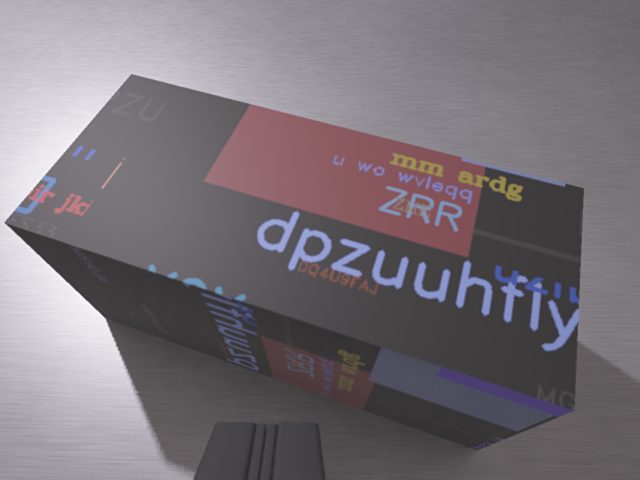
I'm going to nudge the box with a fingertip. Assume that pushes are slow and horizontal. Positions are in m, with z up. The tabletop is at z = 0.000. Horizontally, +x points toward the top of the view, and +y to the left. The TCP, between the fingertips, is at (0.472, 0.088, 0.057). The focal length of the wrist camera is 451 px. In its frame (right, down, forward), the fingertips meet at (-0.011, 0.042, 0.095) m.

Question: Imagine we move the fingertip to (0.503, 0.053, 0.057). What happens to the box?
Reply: It slides, and turns counterclockwise by about 15° (seen from above).
